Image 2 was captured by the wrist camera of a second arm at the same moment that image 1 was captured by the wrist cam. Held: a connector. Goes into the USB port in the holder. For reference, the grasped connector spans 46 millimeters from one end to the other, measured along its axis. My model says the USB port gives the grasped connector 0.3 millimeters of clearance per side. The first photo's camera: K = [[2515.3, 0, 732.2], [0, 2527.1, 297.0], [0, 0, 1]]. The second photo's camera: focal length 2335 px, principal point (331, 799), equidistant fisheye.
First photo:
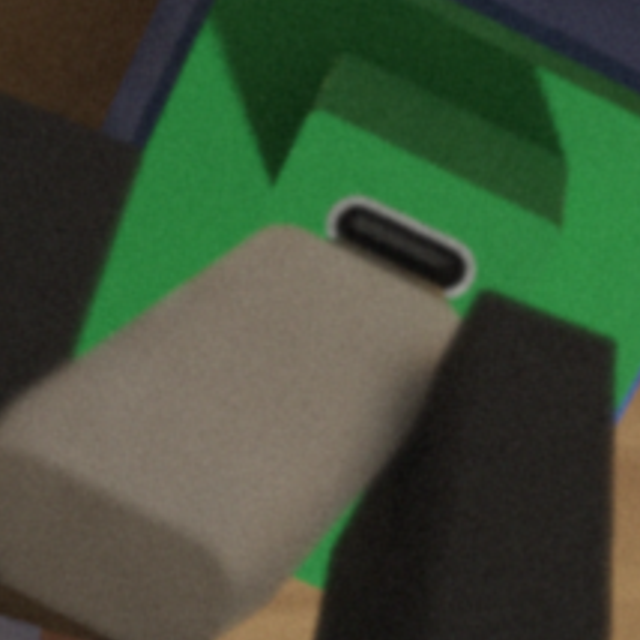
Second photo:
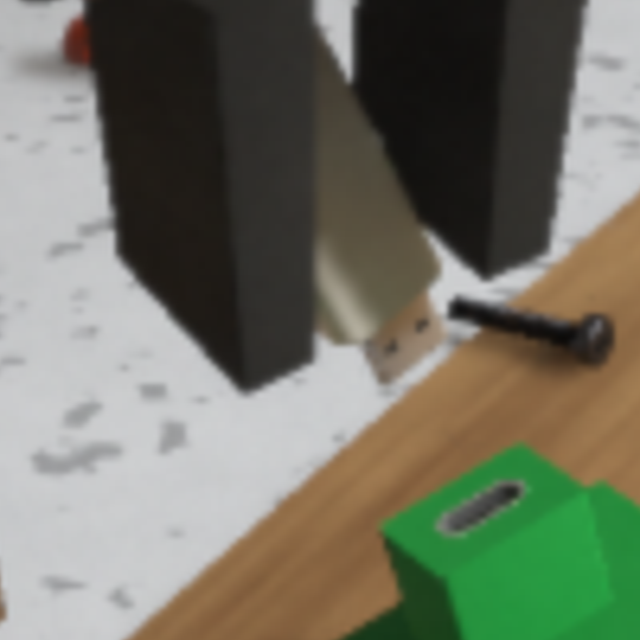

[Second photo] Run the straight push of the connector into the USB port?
Not yet. Tilt the connector's tail end 10° to the right and 2° further from the camera, pivoting on its tip. Shift the connector 2.4 mm to the right and 2.8 mm nearer to the camera. Then guide it straight in.
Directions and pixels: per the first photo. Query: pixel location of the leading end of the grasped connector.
(383, 281)
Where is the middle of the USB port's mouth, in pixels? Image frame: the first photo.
(401, 247)
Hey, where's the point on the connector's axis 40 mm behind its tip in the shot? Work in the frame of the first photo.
(144, 502)
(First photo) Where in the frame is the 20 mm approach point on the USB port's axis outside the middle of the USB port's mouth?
(365, 365)
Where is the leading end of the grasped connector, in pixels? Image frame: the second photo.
(413, 359)
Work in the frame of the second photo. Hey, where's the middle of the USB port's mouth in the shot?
(481, 507)
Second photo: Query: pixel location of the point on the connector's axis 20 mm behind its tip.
(324, 193)
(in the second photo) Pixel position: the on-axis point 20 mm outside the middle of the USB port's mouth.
(435, 337)
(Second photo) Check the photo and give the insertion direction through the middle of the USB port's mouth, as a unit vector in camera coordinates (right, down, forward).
[0.25, 0.69, 0.68]
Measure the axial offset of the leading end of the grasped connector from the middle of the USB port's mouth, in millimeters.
16.5 mm
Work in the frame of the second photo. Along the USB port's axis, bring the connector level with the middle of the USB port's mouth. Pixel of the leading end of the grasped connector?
(452, 497)
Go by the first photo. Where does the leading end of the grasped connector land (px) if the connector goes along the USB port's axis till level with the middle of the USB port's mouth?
(411, 191)
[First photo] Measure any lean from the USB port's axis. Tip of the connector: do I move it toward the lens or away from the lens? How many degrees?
Toward the lens, 4°
